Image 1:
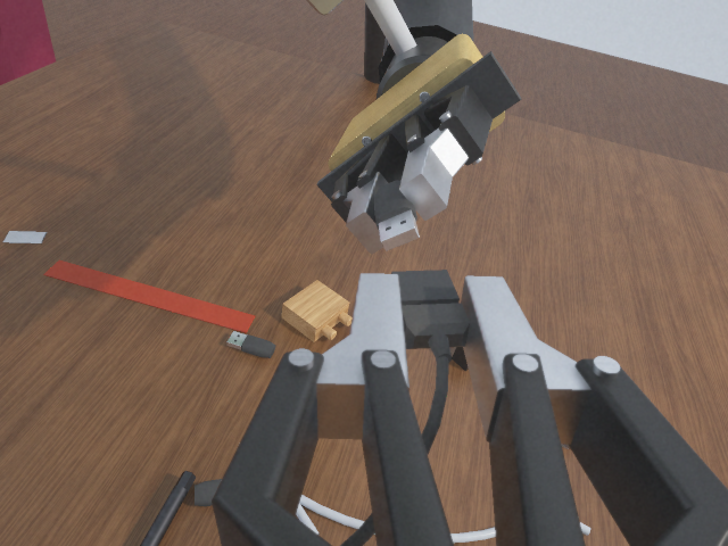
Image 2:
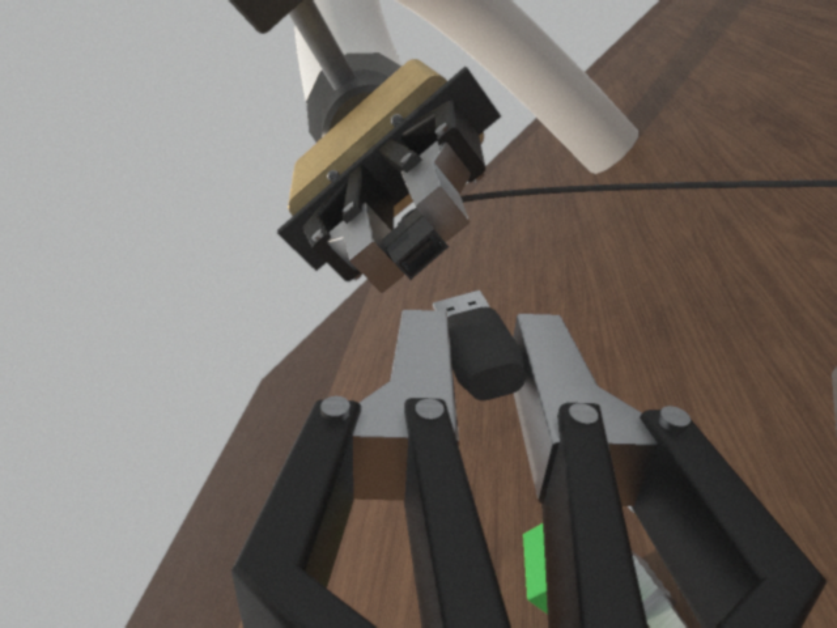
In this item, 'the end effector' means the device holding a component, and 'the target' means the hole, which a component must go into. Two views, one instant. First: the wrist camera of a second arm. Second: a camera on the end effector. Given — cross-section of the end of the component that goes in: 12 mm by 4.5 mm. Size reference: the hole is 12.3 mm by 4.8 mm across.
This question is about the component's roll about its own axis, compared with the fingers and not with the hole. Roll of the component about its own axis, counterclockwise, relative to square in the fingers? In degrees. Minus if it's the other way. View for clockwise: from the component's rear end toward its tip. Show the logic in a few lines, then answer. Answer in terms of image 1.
Across its tip, its midline runs from (383, 246) to (417, 232)
Square in the fingers, that would run from (385, 250) to (415, 228)
So it's rolled about 15° counterclockwise
So: 15
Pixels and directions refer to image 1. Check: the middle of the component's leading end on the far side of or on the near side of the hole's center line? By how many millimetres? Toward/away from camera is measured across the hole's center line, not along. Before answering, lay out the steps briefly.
Image 1: tip at (400, 239), hole at (418, 282)
Image 2: tip at (457, 304), hole at (422, 255)
Let g be the gap along the axis, d the offset away from image 1's camera, and s the offset to the right in image 1
s ≈ -1.1 mm
In image 1 it looks 14.7 mm out along the axis: 0.6 g - 0.8 d - 0.01 s = 14.7
In image 2 it looks 14.8 mm out along the axis: 0.4 g + 0.89 d - 0.21 s = 14.8
Solving: g = 29.0 mm, d = 3.4 mm
So: Far side, 3.4 mm
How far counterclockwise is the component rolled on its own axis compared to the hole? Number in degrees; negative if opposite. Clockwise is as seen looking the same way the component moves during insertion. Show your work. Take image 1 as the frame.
Across its tip, its midline runs from (383, 246) to (417, 232)
Matched to the hole, that would run from (381, 239) to (418, 239)
So it's rolled about 27° clockwise
So: -27
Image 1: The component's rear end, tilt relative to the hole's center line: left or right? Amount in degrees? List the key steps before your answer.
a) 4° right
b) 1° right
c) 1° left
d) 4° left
Tip at (400, 239)
30 mm back along its center line: (392, 197)
If it were straight, that would be at (386, 199)
The difference has a component of 5.7 px right
At about 2.72 px/mm, that's 5.7 / 2.72 = 2.1 mm
Its rear end leans asin(2.1 / 30) = 4° that way, so its tip points left
So: a
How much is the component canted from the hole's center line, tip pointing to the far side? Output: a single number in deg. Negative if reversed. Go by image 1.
0
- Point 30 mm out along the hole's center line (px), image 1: (400, 228)
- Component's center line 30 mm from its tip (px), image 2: (490, 368)
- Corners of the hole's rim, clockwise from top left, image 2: (400, 263), (433, 234), (443, 246), (411, 274)
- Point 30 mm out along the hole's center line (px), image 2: (450, 295)
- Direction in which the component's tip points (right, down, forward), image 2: [-0.15, -0.43, 0.89]
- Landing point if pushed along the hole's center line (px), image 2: (429, 263)
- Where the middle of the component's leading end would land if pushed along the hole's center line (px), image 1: (417, 292)
